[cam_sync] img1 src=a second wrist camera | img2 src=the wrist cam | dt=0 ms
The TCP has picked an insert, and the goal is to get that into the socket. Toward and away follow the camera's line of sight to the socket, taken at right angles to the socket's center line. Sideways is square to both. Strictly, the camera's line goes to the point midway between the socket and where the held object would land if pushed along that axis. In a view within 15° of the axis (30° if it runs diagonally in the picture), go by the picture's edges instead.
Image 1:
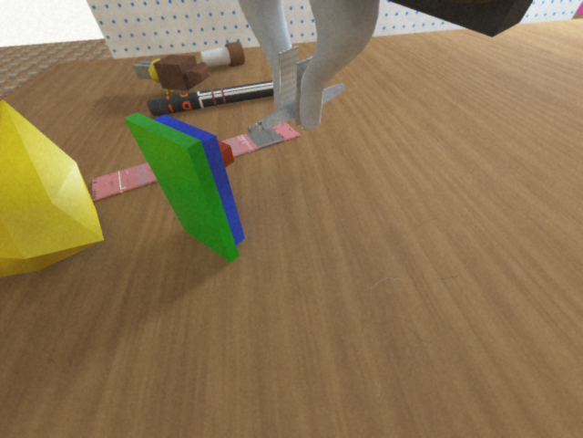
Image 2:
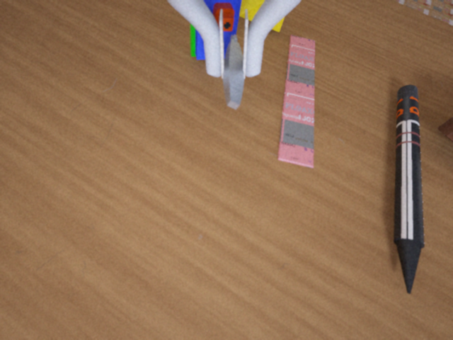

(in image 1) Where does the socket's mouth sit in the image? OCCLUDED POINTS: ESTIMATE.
[226, 150]
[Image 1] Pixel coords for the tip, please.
[249, 131]
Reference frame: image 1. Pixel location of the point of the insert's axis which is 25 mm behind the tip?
[294, 109]
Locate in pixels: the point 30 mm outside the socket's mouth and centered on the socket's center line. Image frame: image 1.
[272, 121]
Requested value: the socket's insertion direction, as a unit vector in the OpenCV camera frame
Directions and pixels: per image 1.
[-0.59, 0.61, -0.53]
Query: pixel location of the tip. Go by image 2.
[233, 37]
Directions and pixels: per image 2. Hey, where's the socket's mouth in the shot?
[227, 25]
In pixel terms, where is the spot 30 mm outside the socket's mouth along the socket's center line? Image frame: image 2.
[240, 58]
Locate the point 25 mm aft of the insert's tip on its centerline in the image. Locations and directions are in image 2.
[233, 63]
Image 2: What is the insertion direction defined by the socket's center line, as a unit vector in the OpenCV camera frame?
[-0.24, -0.87, 0.44]
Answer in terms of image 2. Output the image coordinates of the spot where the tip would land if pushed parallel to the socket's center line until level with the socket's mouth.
[227, 22]
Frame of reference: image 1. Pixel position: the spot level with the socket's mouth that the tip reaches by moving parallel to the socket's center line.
[225, 146]
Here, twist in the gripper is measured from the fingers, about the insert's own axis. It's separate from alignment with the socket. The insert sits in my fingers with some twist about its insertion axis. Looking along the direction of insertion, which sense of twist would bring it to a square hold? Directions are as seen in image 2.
Counterclockwise
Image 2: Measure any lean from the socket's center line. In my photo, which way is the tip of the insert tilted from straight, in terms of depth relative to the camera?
Away from the camera
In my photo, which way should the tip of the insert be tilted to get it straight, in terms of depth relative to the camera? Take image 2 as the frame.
Toward the camera
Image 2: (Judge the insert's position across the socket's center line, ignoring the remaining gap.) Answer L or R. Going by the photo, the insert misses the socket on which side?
R
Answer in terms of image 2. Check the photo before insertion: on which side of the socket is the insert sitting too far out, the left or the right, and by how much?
The right, 0.9 mm
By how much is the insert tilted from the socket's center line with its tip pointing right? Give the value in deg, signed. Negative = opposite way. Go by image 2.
12
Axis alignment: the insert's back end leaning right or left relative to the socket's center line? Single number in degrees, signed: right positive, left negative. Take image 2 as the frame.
-12
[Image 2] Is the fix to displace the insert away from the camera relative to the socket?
Yes
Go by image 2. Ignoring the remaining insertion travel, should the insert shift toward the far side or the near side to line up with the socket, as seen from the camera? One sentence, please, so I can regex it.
It should shift toward the far side.
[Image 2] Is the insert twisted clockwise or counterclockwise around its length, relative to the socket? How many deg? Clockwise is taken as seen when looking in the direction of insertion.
Can't tell exactly from this view: probably between 55° clockwise and 14° clockwise. A closer look or another angle would help.
